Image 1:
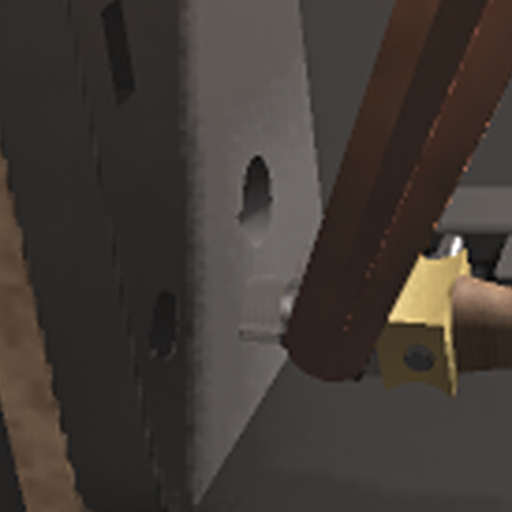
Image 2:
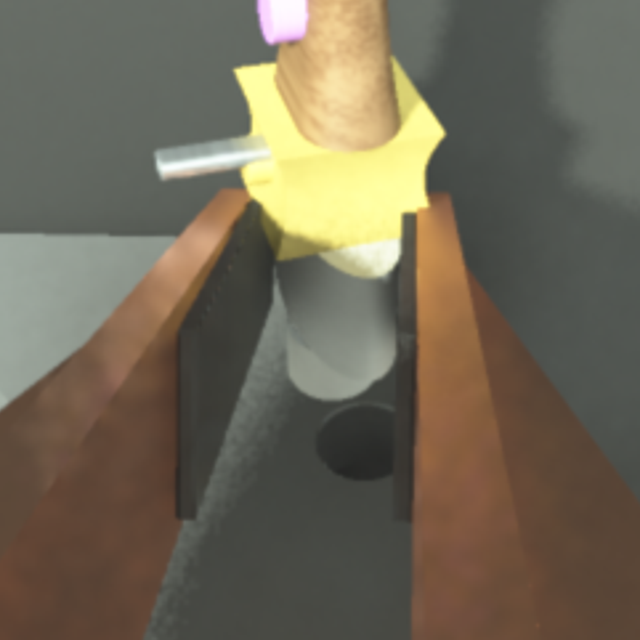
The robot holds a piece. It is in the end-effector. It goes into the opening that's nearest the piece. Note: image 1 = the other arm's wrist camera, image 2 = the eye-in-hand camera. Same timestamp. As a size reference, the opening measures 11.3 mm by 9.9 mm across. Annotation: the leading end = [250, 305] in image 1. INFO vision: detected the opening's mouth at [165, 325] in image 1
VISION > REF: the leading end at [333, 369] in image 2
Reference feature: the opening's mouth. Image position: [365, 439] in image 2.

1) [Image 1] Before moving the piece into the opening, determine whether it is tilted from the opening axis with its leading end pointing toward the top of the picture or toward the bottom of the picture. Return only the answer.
Up
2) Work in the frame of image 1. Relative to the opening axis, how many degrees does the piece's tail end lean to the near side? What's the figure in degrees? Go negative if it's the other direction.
0
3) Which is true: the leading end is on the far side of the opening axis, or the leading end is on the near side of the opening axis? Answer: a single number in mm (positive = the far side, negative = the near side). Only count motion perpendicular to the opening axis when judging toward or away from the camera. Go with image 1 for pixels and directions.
1.8
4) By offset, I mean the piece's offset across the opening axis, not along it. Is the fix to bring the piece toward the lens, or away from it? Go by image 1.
Toward the lens, 1.8 mm.
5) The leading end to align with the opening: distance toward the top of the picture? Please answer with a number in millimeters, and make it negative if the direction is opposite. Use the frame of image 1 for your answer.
-3.2
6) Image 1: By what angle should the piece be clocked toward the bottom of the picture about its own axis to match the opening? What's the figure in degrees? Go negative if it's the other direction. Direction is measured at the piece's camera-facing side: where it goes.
-20
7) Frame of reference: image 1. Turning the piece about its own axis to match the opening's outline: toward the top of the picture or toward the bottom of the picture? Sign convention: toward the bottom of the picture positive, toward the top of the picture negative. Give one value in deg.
-20
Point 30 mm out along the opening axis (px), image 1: [366, 332]
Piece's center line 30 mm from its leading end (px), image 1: [455, 324]
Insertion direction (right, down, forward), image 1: [-0.95, -0.07, 0.30]
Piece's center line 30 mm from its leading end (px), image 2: [335, 106]
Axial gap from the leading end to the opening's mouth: 12.2 mm
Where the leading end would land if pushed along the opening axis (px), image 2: [334, 454]
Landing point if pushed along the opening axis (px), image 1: [170, 303]
